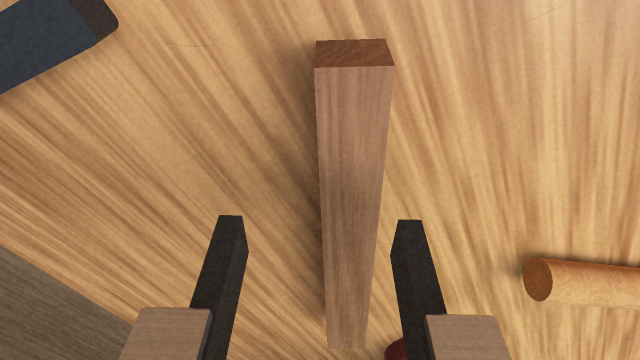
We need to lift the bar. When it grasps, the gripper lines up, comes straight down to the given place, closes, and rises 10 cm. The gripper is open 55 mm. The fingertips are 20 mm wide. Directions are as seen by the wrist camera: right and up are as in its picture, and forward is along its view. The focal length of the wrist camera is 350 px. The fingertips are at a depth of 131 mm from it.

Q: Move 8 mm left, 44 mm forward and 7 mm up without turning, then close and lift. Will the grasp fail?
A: Yes.
